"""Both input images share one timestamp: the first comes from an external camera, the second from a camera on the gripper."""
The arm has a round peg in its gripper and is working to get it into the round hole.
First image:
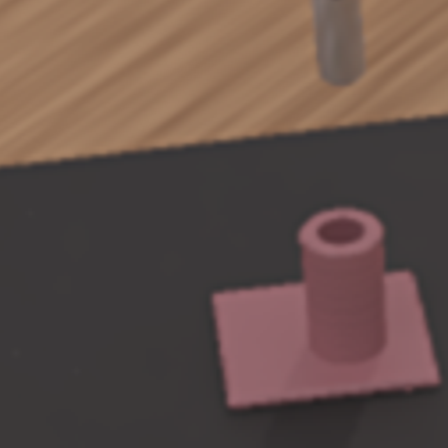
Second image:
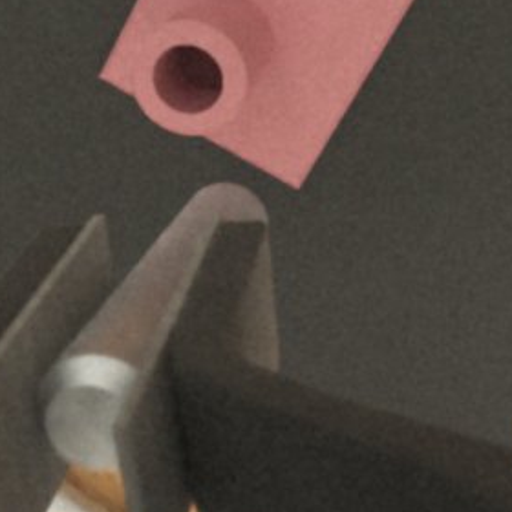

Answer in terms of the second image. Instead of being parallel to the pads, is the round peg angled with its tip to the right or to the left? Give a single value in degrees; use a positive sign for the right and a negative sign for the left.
2
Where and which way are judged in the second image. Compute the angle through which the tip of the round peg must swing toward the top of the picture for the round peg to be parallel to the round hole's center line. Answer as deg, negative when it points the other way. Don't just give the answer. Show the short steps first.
Tip at (229, 218)
30 mm back along its center line: (137, 357)
If it were straight, that would be at (146, 376)
The difference has a component of 18.6 px toward the top of the picture
At about 12.82 px/mm, that's 18.6 / 12.82 = 1.5 mm
Its back end leans asin(1.5 / 30) = 3° that way, so its tip points toward the bottom of the picture
Answer: 3
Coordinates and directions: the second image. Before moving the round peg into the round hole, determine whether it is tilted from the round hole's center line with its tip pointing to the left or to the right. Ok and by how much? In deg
right, 1°
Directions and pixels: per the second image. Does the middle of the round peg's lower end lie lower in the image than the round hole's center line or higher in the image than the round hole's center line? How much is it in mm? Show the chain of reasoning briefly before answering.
Tip at (229, 218), round hole at (188, 79)
Gap along the axis ≈ 22.6 mm
Pushed straight in, it lands at (265, 150)
Its miss has a component of 70.8 px toward the bottom of the picture
Scale that way ≈ 8.14 px/mm
Offset = 70.8 / 8.14 = 8.7 mm
Answer: lower, 8.7 mm
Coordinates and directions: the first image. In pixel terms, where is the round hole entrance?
(341, 231)
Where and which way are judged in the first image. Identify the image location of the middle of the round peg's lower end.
(342, 77)
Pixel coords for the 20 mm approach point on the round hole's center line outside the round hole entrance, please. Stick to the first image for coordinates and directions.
(335, 130)
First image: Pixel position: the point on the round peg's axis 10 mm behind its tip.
(338, 26)
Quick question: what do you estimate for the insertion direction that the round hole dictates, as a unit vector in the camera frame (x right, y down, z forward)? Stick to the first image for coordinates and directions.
[0.10, 0.79, 0.61]
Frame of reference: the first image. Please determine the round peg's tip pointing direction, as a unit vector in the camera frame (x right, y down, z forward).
[0.13, 0.76, 0.64]
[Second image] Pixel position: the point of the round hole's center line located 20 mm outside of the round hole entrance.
(140, 125)
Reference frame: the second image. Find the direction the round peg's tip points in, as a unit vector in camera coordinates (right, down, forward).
[0.02, -0.30, 0.95]
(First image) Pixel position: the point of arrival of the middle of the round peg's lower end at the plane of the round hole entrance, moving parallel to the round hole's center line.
(349, 191)
